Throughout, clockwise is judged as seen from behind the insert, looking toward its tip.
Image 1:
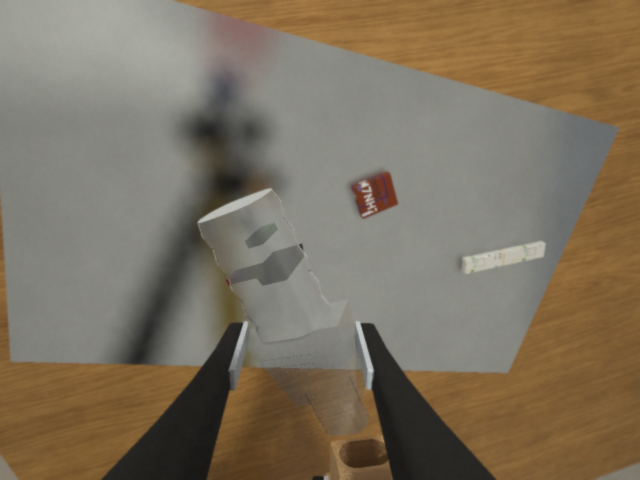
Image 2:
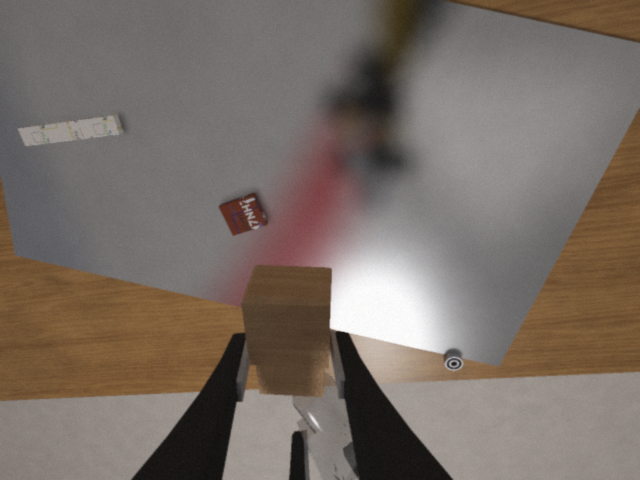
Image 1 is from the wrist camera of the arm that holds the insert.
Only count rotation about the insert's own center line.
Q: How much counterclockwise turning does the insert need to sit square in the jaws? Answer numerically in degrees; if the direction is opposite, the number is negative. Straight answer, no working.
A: 21.8
